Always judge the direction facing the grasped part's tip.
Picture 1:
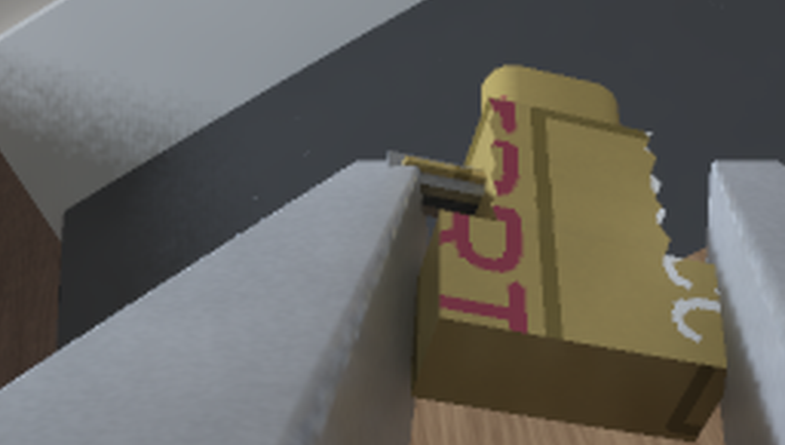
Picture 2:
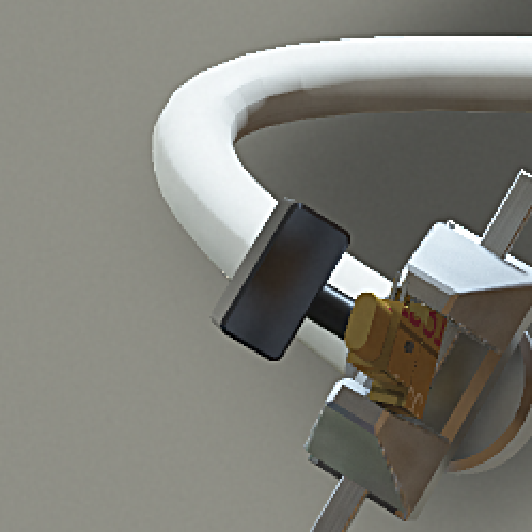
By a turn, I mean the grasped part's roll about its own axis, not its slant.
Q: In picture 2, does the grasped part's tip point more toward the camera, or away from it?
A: Toward
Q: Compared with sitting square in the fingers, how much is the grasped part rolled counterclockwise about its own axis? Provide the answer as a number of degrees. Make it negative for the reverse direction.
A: +18.1
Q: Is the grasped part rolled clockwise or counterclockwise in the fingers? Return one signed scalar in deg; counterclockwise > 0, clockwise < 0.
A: +18.1
